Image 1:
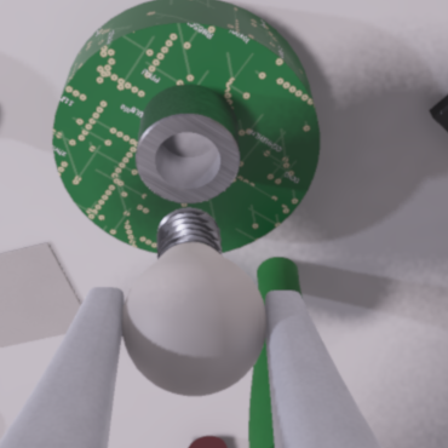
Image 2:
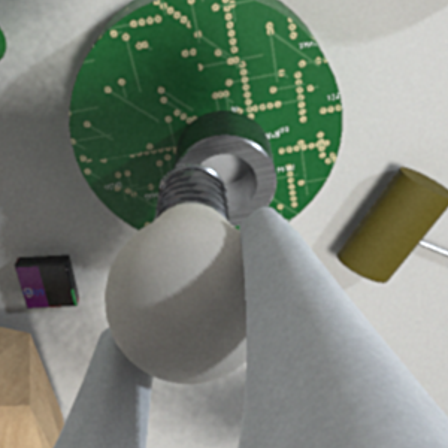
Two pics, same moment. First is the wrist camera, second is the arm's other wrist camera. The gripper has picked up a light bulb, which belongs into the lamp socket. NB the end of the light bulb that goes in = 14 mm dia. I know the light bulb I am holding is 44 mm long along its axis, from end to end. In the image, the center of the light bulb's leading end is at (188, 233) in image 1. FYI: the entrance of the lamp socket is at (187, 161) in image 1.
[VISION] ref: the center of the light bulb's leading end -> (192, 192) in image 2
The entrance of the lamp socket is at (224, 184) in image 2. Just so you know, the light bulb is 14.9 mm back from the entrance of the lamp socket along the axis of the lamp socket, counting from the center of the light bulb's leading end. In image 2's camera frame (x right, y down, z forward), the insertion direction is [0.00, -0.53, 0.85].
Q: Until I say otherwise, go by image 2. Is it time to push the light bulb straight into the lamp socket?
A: Not yet. Swing the light bulb's tail end 5° toward the viewer, pivoting on its leading end. Move the light bulb 6.7 mm to the right and 6.2 mm away from the viewer. Then push it straight in.
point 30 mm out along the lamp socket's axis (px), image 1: (184, 242)
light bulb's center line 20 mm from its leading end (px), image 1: (191, 289)
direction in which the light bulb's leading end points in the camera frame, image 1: [-0.04, -0.58, 0.82]
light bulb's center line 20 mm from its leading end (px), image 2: (190, 256)
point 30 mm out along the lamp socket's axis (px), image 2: (227, 261)
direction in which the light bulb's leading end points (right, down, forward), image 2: [-0.01, -0.60, 0.80]
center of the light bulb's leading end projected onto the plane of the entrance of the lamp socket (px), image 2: (194, 159)
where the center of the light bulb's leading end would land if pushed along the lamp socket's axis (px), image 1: (189, 195)
